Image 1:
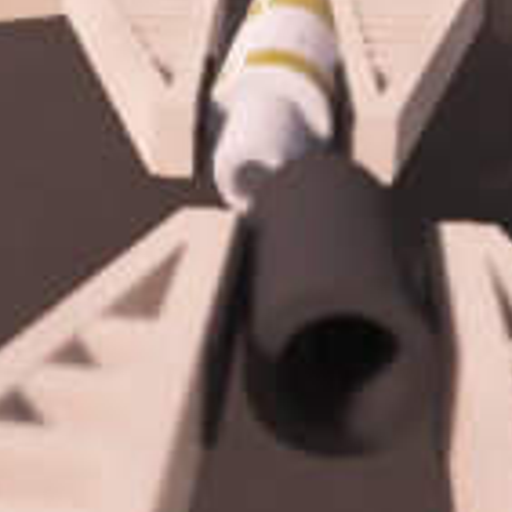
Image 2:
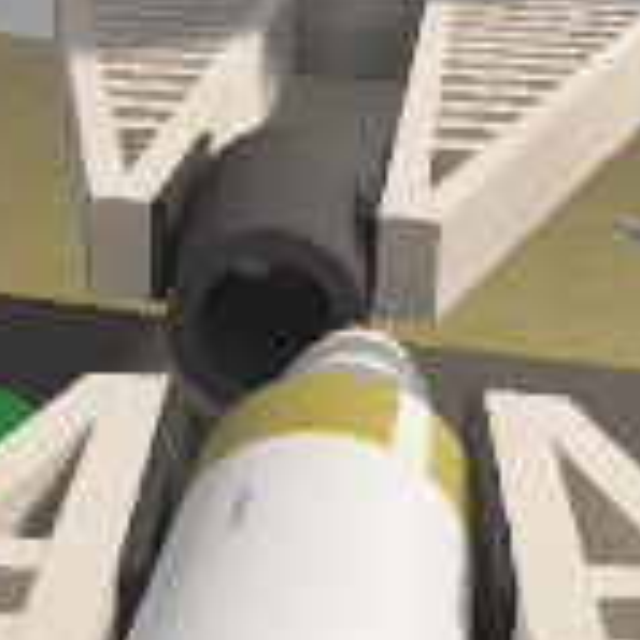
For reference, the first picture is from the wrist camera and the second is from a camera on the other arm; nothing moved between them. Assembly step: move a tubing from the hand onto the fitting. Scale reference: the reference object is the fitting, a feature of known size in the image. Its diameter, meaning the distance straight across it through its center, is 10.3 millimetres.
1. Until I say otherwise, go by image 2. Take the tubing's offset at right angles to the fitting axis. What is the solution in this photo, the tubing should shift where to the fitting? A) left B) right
B
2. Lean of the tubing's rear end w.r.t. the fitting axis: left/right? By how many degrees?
left, 5 degrees
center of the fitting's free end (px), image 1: (253, 181)
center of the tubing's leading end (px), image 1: (320, 222)
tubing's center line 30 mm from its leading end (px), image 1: (338, 347)
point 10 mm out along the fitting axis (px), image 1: (245, 211)
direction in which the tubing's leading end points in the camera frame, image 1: [-0.08, -0.22, 0.97]
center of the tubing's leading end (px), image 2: (265, 325)
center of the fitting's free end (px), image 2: (358, 382)
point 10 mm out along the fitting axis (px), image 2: (368, 337)
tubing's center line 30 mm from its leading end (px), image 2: (277, 219)
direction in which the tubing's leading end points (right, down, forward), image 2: [0.01, 0.25, -0.97]
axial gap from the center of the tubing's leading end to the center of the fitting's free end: 11.5 mm
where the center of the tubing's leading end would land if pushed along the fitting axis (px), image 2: (246, 376)
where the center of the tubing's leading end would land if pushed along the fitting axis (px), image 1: (323, 186)
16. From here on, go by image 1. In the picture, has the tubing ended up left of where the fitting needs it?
No
